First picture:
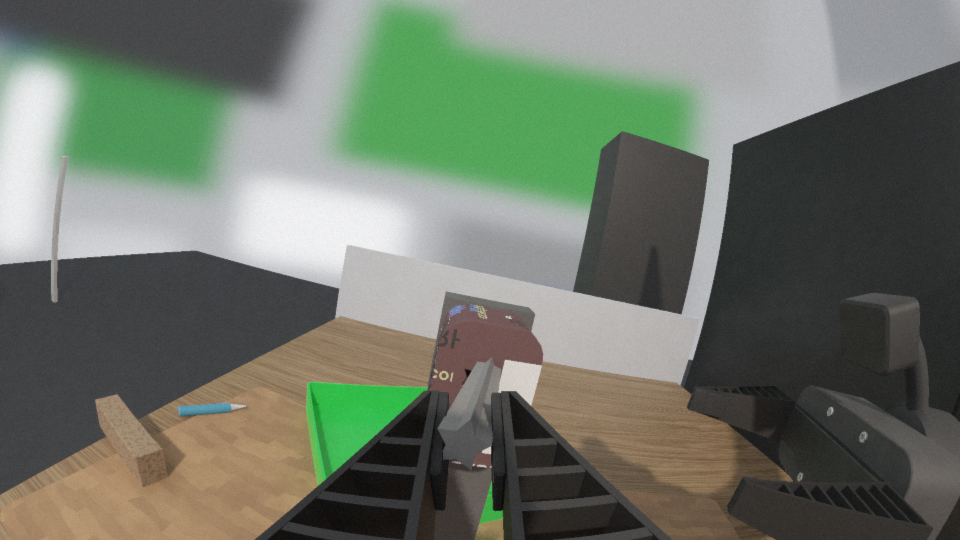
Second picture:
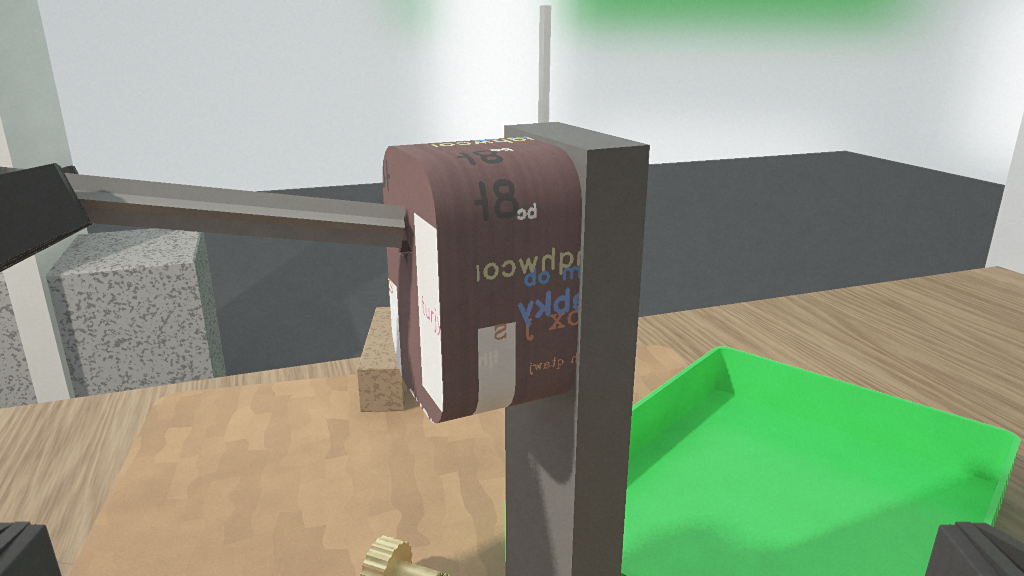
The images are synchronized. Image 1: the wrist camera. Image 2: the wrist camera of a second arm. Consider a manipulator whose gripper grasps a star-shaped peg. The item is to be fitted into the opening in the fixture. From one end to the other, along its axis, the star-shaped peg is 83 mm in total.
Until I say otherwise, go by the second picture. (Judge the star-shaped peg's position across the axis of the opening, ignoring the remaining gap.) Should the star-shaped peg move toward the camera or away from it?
away
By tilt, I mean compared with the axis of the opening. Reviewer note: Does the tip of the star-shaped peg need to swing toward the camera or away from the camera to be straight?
The tip needs to swing 7° away from the camera.
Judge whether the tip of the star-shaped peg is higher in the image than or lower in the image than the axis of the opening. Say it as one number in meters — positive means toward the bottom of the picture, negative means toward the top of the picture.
-0.0041
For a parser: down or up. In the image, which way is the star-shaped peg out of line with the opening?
up
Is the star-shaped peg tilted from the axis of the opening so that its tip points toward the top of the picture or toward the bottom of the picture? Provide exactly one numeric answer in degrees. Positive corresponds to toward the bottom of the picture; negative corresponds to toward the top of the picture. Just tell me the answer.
12
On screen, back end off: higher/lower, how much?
Higher, 12°
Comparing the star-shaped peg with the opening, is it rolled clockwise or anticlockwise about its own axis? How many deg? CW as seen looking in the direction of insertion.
Anticlockwise, 12°
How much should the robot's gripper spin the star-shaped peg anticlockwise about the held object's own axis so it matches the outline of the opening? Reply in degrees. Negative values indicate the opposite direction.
-12
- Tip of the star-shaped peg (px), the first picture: (488, 369)
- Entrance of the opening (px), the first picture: (474, 379)
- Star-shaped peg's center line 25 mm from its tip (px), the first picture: (483, 381)
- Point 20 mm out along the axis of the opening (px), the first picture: (477, 401)
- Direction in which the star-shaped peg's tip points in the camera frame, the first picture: [0.07, 0.10, 0.99]
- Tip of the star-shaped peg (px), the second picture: (402, 226)
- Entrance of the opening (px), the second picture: (403, 244)
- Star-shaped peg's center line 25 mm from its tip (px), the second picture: (288, 216)
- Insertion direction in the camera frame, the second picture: [0.91, -0.15, 0.40]
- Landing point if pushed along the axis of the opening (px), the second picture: (407, 226)
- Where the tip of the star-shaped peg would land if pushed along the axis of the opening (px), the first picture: (487, 368)
